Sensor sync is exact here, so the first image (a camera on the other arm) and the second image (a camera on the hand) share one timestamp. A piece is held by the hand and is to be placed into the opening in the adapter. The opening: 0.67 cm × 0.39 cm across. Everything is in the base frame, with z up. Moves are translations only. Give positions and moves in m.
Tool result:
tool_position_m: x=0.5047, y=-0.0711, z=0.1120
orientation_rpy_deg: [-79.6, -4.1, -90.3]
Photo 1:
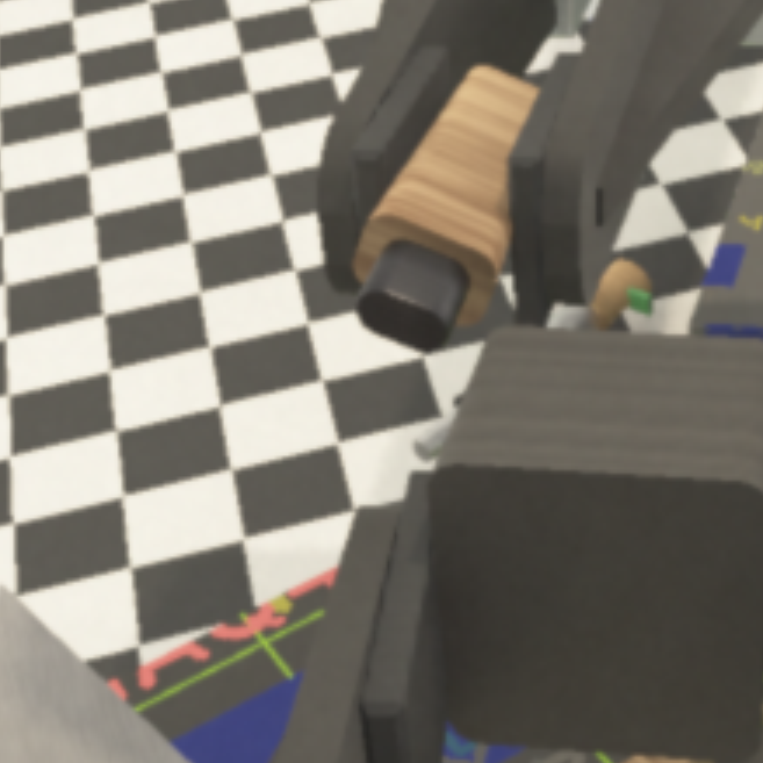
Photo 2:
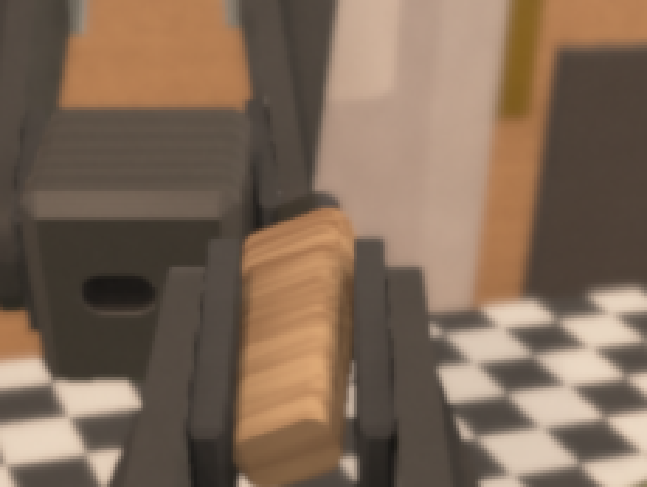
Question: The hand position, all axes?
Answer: x=0.5047, y=-0.0711, z=0.1120
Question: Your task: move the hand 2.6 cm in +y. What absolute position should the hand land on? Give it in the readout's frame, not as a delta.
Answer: x=0.5047, y=-0.0451, z=0.1120
